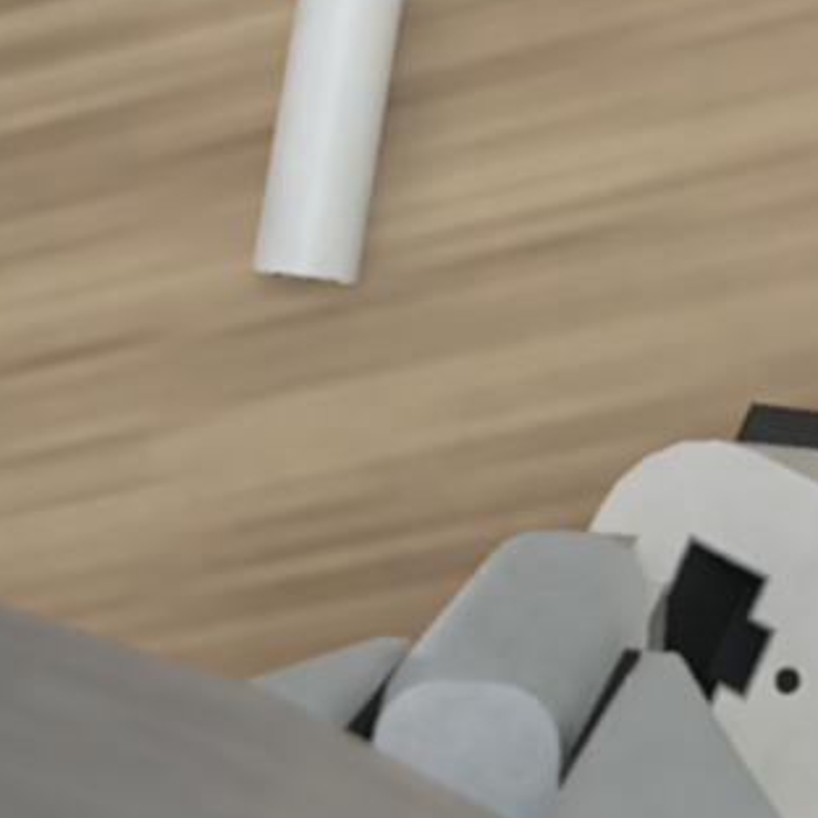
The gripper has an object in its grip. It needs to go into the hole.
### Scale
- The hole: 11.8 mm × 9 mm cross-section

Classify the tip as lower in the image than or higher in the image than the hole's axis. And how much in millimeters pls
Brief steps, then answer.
Tip at [590, 611], hole at [696, 630]
Gap along the axis ≈ 11.8 mm
Pushed straight in, it lands at [657, 608]
Its miss has a component of 23.9 px up in the image
Scale that way ≈ 13.4 px/mm
Offset = 23.9 / 13.4 = 1.8 mm
Answer: higher, 1.8 mm

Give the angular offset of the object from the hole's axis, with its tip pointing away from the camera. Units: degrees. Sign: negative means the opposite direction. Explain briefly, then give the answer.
Tip at [590, 611]
30 mm back along its center line: [526, 716]
If it were straight, that would be at [383, 619]
The difference has a component of 127.1 px toward the camera
At about 14.15 px/mm, that's 127.1 / 14.15 = 9.0 mm
Its back end leans asin(9.0 / 30) = 17° that way, so its tip points away from the camera
Answer: 17

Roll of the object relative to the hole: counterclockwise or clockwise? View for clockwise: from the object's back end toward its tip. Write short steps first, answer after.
Across its tip, its midline runs from [530, 608] to [650, 614]
Matched to the hole, that would run from [535, 587] to [645, 635]
So it's rolled about 20° counterclockwise
Answer: counterclockwise

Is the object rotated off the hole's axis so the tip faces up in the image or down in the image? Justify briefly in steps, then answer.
Tip at [590, 611]
30 mm back along its center line: [526, 716]
If it were straight, that would be at [383, 619]
The difference has a component of 104.1 px down in the image
At about 16.34 px/mm, that's 104.1 / 16.34 = 6.4 mm
Its back end leans asin(6.4 / 30) = 12° that way, so its tip points up in the image
Answer: up
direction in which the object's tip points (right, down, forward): [0.00, 0.03, 1.00]
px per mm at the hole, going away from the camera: 12.0
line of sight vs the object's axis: 14°
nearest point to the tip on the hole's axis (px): [630, 634]
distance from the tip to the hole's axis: 3.7 mm
